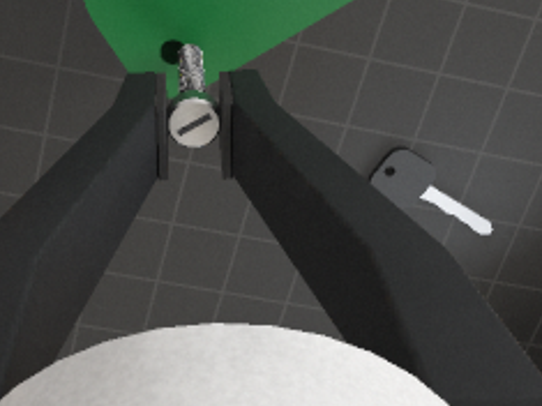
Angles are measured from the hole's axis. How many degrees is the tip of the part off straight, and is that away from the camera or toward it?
2°, toward the camera
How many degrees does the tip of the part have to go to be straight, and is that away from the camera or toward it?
2°, away from the camera
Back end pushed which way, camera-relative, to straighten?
Toward the camera.
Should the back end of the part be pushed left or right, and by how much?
Right, 2°
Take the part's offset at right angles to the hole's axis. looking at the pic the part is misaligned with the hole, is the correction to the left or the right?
to the left
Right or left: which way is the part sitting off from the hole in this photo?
right
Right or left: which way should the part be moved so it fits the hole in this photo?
left
